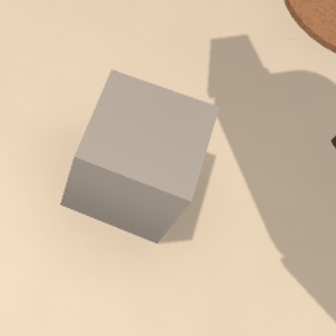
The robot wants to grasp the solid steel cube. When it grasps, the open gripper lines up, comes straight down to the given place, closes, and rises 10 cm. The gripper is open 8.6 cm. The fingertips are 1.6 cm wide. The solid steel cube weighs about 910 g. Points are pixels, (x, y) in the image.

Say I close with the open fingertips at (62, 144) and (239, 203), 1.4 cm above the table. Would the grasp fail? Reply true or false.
false
